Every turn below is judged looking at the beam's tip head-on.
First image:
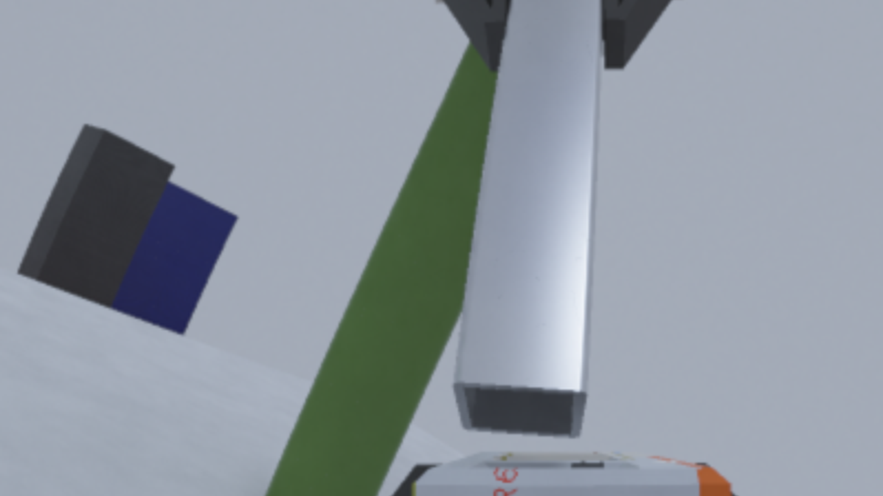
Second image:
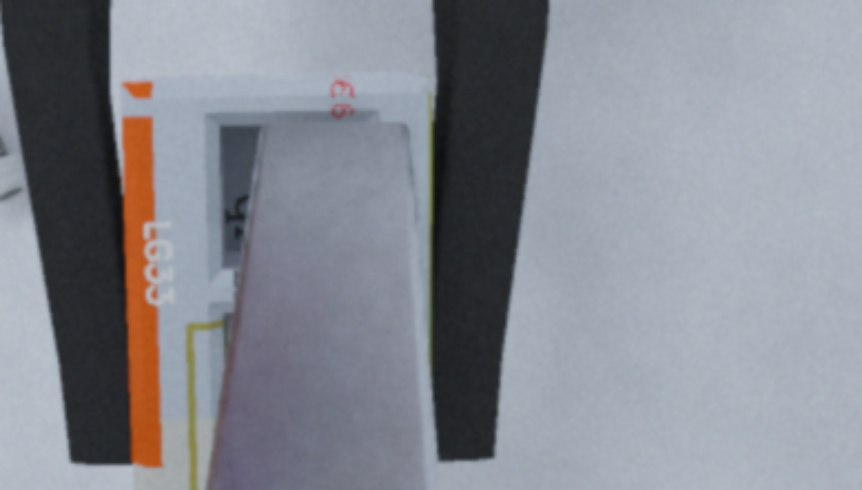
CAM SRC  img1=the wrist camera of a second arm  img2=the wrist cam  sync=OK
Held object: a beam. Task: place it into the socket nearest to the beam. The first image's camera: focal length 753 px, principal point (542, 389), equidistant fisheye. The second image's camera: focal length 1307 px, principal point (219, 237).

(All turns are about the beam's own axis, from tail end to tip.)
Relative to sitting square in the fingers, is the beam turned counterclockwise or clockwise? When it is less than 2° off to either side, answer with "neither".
Clockwise
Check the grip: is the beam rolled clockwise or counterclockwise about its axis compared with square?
Clockwise
